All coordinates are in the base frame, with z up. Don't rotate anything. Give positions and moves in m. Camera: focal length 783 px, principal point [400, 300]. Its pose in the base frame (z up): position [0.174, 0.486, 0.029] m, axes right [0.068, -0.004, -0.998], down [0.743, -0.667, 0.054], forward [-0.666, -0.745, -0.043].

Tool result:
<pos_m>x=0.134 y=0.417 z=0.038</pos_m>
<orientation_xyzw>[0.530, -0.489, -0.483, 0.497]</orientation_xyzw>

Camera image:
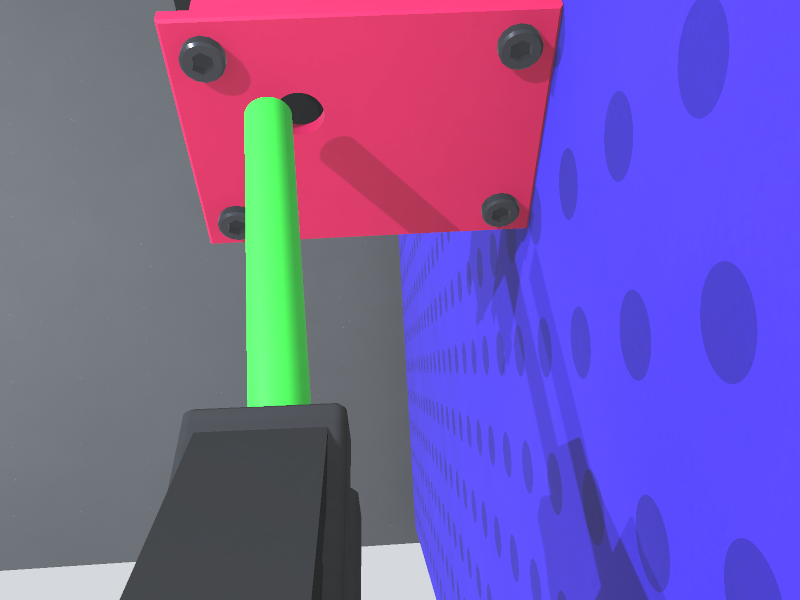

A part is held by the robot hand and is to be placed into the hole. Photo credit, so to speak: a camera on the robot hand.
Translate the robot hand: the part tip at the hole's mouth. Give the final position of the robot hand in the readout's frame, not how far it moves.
x=0.129 y=0.413 z=0.034
